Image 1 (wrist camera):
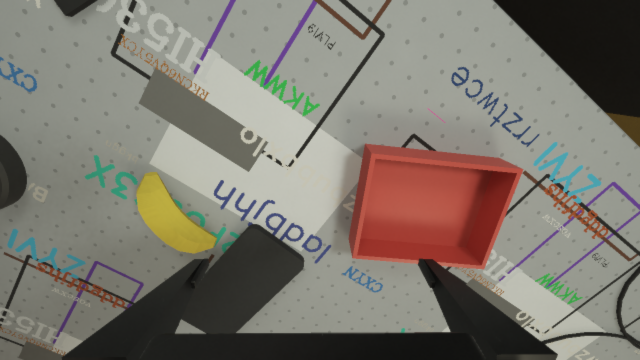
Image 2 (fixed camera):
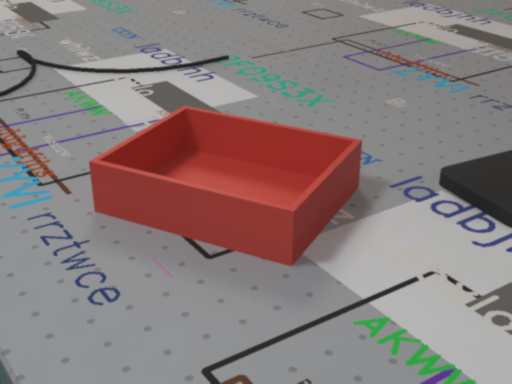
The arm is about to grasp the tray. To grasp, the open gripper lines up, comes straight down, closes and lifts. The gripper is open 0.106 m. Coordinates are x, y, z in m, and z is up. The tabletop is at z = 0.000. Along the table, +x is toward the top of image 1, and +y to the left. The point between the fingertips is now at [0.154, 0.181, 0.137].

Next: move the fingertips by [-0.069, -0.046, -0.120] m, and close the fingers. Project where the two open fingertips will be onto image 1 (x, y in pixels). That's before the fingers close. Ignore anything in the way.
[308, 241] and [414, 241]

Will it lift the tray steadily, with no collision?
Yes

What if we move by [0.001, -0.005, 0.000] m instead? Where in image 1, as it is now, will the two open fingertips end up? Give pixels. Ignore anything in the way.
[218, 259] and [428, 259]

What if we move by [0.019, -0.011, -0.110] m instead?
[265, 159] and [390, 160]

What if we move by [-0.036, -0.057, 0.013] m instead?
[322, 335] and [527, 334]

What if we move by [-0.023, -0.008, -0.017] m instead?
[239, 274] and [417, 274]

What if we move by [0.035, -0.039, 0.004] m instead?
[282, 201] and [517, 202]

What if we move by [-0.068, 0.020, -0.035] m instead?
[211, 310] and [361, 309]

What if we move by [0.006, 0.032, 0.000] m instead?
[142, 251] and [356, 252]

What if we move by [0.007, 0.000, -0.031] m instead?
[225, 219] and [402, 219]
